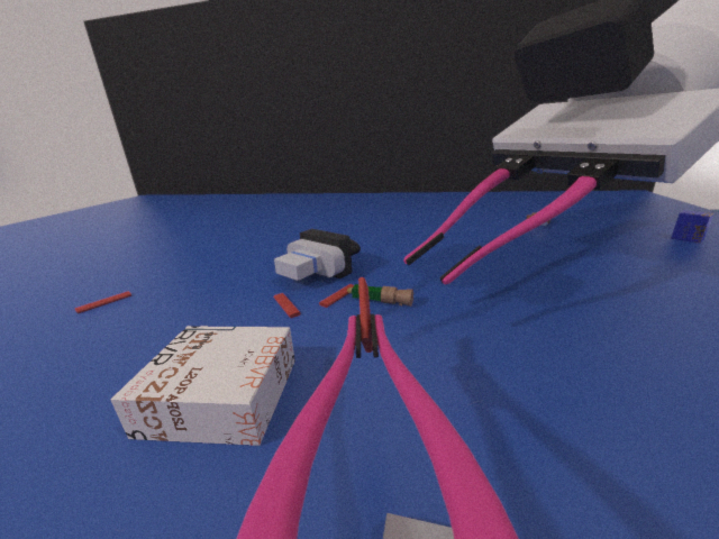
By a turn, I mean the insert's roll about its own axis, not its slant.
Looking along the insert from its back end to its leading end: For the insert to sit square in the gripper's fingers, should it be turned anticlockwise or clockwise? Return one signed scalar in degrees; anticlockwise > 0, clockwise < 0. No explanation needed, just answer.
-13.2
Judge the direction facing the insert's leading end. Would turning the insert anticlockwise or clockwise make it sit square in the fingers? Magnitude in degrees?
Anticlockwise, 13.2°
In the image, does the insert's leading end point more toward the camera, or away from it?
Away
